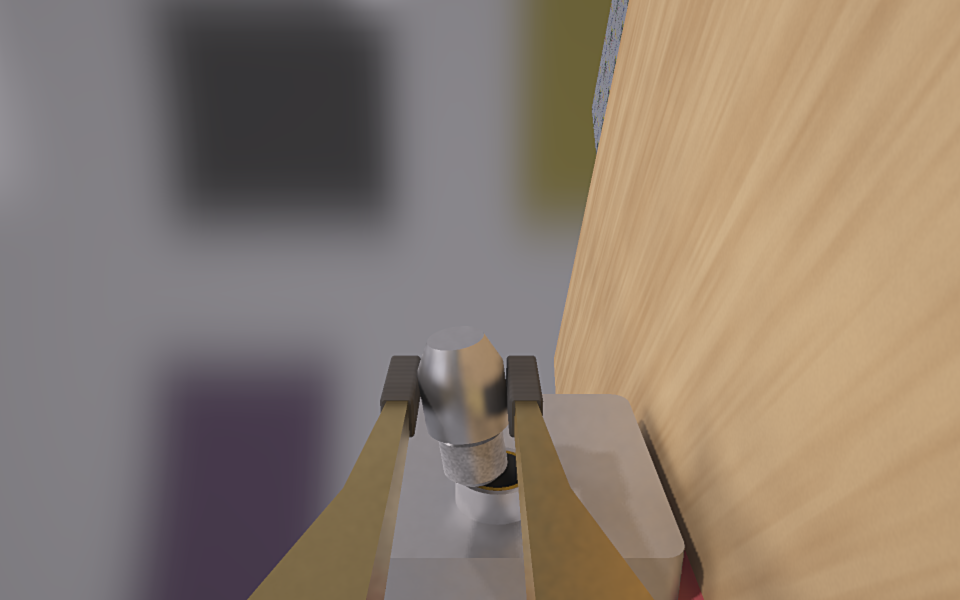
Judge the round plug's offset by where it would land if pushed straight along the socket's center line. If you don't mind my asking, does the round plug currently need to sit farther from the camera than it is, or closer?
farther
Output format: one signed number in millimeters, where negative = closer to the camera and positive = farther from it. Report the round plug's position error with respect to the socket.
-6.0
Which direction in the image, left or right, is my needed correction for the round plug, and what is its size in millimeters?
Right, 4.7 mm
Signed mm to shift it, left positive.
-4.7 mm
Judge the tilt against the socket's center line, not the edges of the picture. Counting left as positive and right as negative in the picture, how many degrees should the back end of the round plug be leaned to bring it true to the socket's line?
-8°
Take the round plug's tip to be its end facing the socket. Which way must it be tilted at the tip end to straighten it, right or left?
left
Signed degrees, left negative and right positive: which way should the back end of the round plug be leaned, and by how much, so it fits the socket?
+8°
